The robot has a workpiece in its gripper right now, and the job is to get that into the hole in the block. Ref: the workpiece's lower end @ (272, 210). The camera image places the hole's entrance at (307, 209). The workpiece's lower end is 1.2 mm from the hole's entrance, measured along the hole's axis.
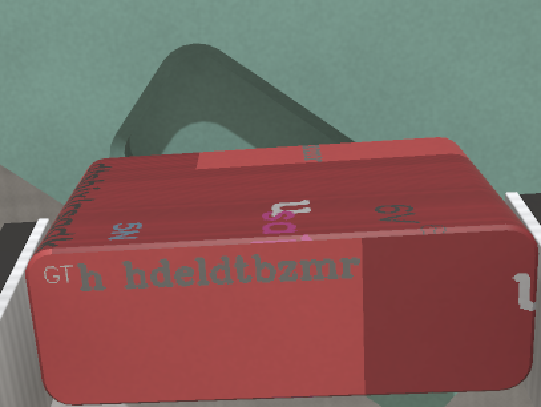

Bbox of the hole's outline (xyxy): [112, 45, 501, 357]
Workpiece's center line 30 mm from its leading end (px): (276, 291)
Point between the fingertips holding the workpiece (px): (275, 272)
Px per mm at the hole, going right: 6.5
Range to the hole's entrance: 13.8 cm
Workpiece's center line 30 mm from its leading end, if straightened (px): (276, 291)
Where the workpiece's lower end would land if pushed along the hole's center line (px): (271, 208)
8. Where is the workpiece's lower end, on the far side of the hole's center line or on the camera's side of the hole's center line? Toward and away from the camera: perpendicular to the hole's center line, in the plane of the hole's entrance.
Camera's side
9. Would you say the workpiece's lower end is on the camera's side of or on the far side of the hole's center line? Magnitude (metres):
Camera's side, 0.0009 m
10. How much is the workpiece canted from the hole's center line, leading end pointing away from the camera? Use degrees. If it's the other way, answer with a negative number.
0
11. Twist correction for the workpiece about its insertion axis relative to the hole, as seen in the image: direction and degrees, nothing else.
clockwise 38°
